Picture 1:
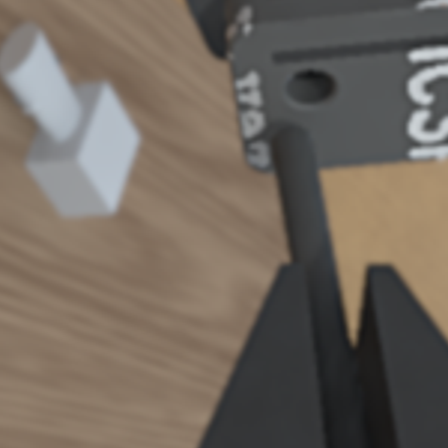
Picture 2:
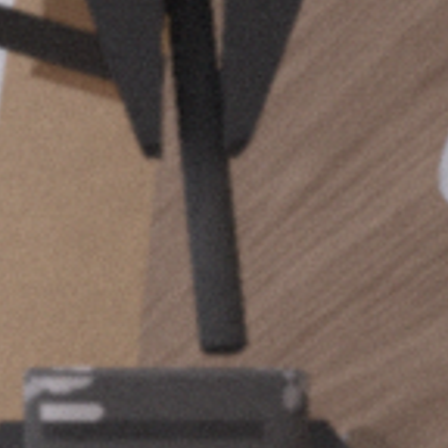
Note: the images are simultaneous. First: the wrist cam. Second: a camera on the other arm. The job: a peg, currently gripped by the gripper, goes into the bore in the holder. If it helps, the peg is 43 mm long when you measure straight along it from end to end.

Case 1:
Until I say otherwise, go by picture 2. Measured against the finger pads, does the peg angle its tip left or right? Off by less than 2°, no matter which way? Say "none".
Right

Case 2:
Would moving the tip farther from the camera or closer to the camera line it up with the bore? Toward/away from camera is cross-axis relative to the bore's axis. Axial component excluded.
Closer

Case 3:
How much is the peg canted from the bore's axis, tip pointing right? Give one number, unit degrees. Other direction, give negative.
6

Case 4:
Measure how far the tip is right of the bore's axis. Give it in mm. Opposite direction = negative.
1.7

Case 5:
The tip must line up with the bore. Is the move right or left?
Left

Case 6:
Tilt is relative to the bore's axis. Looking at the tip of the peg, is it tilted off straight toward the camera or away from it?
Toward
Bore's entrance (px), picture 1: [310, 89]
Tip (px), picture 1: [290, 135]
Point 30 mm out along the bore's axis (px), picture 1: [331, 323]
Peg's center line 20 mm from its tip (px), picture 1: [319, 296]
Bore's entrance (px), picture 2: [206, 368]
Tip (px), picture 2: [224, 354]
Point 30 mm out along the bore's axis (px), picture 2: [208, 46]
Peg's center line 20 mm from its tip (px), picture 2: [204, 156]
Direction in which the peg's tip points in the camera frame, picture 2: [0.08, 0.99, -0.09]
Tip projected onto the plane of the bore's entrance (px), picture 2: [224, 367]
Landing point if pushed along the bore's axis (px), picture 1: [289, 126]

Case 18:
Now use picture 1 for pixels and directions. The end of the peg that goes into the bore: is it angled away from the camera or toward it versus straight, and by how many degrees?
Toward the camera, 8°

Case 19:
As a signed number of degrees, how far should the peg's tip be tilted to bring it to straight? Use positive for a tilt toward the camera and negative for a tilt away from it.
-8°
